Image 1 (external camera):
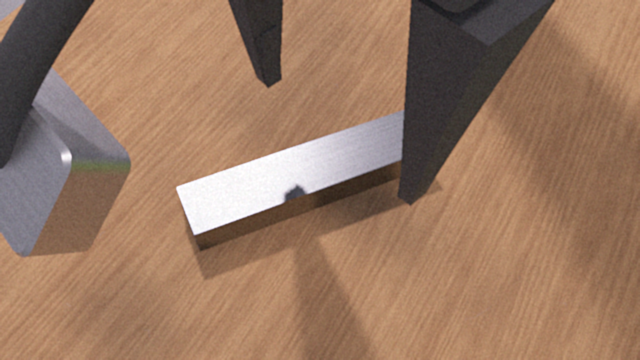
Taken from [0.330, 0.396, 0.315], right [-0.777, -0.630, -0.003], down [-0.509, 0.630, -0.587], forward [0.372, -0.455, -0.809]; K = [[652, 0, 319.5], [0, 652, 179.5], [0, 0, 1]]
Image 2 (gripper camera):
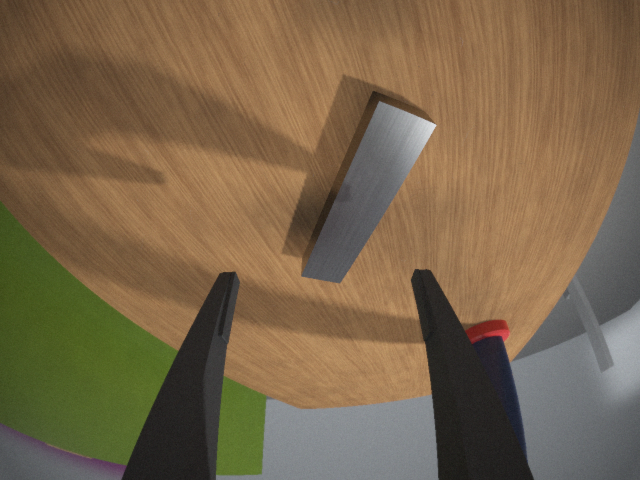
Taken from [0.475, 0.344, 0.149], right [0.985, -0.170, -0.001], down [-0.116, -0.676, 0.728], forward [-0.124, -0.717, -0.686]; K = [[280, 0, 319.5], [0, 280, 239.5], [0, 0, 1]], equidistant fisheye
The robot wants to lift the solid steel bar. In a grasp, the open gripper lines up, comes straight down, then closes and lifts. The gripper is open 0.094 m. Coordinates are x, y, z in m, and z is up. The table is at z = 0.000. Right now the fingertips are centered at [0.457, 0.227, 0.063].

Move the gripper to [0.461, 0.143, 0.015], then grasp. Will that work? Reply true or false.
false

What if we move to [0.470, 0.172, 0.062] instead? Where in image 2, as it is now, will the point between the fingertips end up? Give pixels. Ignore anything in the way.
[355, 318]

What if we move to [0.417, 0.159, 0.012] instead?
[289, 278]

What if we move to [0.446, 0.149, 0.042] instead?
[325, 312]

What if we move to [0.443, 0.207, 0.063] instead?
[305, 298]
